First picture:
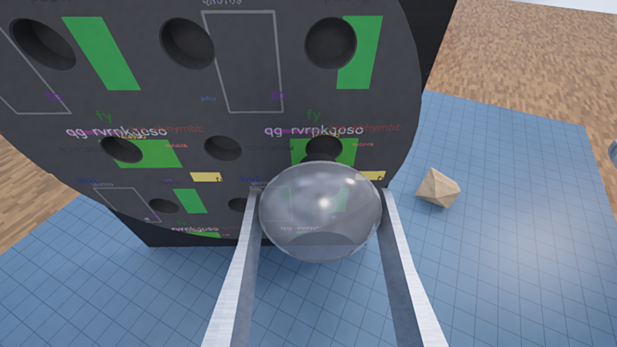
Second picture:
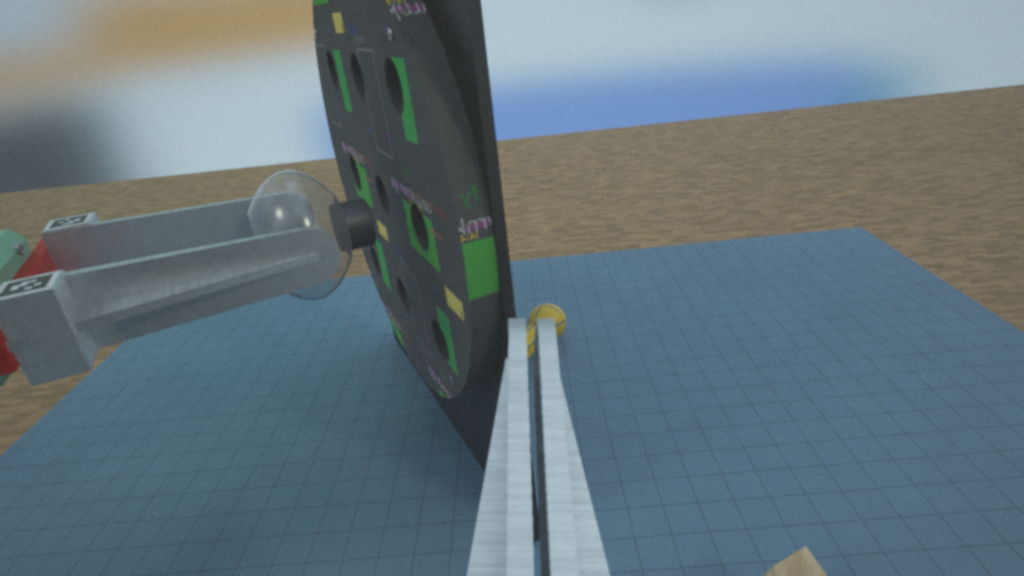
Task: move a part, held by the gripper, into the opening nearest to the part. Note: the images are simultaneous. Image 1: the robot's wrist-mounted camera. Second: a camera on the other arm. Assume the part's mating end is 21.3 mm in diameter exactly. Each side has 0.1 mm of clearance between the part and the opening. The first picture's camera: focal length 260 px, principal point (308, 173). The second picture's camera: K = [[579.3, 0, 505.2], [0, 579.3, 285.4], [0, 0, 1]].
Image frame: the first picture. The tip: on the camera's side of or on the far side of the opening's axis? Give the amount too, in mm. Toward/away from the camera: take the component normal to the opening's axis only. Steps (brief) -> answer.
The first picture: tip at (318, 166), opening at (324, 149)
The second picture: tip at (369, 221), opening at (419, 227)
Let g be the gap along the axis, d the offset away from the first picture's camera, and s the offset to the right in the first picture
s ≈ -4.0 mm
In the first picture it looks 9.1 mm out along the axis: 0.69 g + 0.72 d + 0.01 s = 9.1
In the second picture it looks -8.3 mm across the axis (down is positive): 0.96 d + 0.27 s = -8.3
Solving: g = 21.1 mm, d = -7.5 mm
So: 7.5 mm to the camera's side
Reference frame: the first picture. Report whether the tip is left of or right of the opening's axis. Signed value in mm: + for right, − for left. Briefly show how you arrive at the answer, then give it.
Tip at (318, 166), opening at (324, 149)
Gap along the axis ≈ 20.9 mm
Pushed straight in, it lands at (316, 140)
Its miss has a component of 6.6 px left
Scale that way ≈ 1.67 px/mm
Offset = 6.6 / 1.67 = 4.0 mm
So: -4.0
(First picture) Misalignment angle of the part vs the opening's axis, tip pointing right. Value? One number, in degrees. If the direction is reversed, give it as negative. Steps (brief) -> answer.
Tip at (318, 166)
30 mm back along its center line: (319, 213)
If it were straight, that would be at (320, 214)
The difference has a component of 0.6 px left
At about 2.17 px/mm, that's 0.6 / 2.17 = 0.3 mm
Its tail end leans asin(0.3 / 30) = 1° that way, so its tip points right
So: 1
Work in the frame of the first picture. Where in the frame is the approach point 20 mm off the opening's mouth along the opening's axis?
(325, 173)
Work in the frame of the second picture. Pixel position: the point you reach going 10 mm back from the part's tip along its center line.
(346, 226)
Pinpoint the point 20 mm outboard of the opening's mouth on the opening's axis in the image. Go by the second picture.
(377, 238)
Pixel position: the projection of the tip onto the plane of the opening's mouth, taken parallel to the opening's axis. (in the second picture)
(413, 209)
